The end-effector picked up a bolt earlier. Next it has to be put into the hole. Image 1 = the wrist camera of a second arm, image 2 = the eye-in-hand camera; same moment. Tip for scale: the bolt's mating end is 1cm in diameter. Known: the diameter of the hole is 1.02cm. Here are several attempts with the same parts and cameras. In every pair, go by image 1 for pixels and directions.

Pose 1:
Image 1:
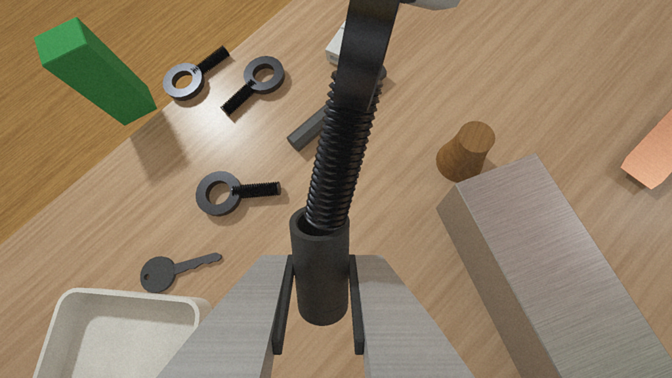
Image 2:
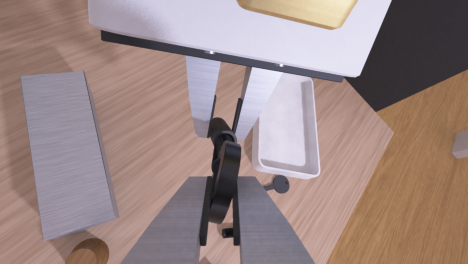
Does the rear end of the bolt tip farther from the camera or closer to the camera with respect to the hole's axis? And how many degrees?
farther, 1°
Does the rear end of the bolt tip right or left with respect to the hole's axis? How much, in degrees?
right, 12°

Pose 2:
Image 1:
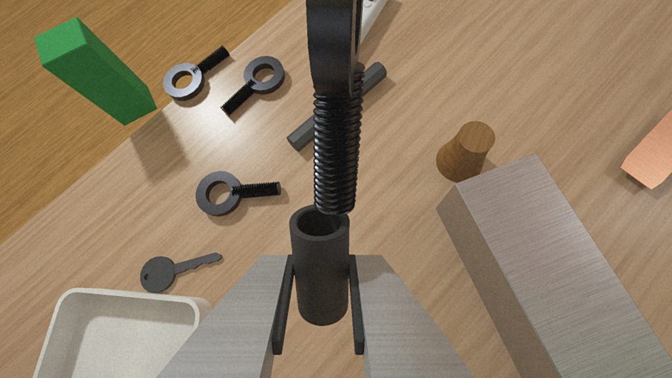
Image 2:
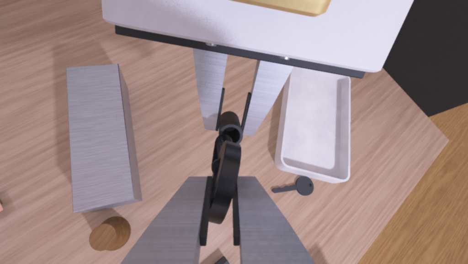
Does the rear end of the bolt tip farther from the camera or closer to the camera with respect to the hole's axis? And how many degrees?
closer, 1°
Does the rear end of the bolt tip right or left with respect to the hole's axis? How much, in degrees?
right, 2°

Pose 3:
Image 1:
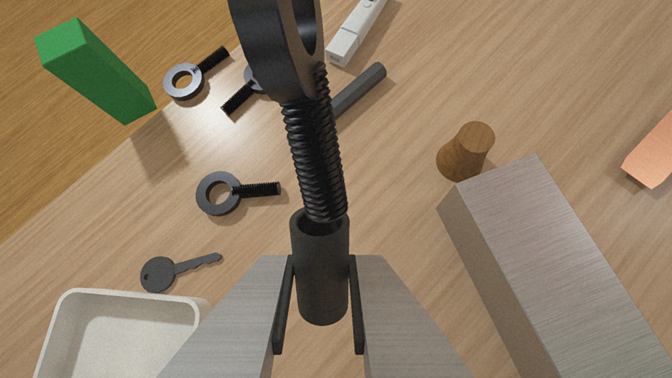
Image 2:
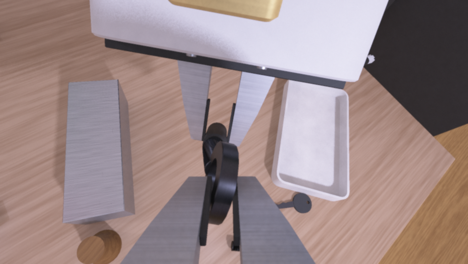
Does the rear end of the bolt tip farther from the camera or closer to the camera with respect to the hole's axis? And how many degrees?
closer, 1°
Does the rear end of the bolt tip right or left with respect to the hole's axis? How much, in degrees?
left, 8°

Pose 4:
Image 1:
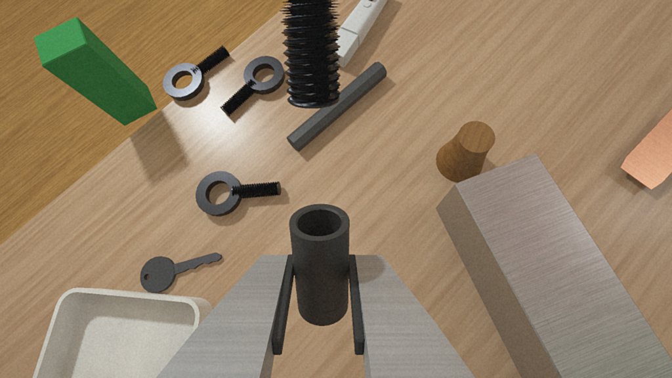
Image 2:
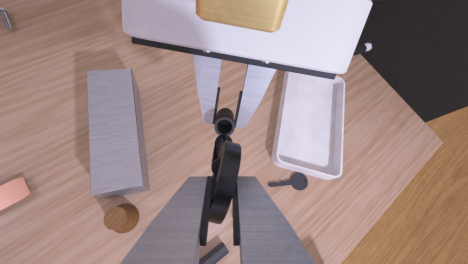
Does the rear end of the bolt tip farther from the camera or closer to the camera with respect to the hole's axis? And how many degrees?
0°
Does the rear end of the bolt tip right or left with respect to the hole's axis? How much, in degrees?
0°

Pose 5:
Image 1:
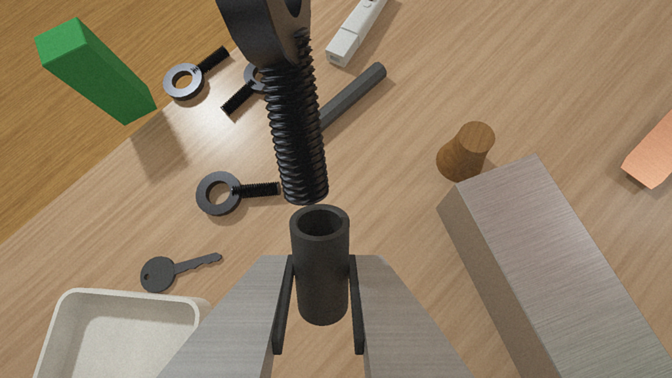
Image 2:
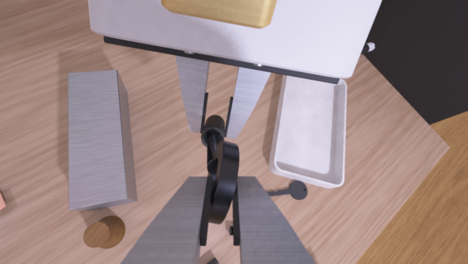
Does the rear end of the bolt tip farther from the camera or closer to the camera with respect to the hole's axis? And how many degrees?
0°
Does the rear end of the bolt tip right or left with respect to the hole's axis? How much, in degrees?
left, 5°

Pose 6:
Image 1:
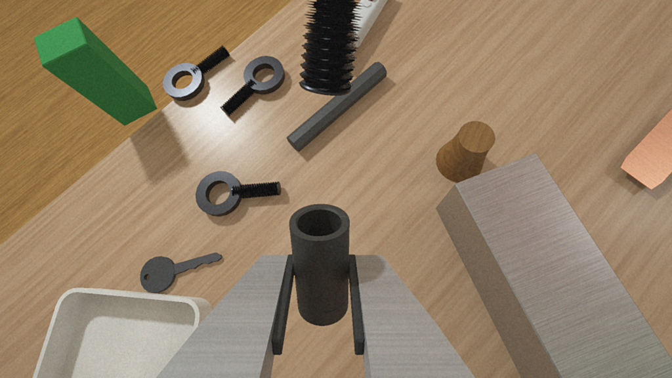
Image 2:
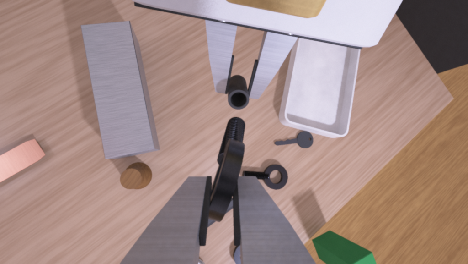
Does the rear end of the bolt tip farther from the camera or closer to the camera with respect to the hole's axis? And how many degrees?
farther, 1°
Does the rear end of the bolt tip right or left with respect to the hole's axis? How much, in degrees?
right, 8°
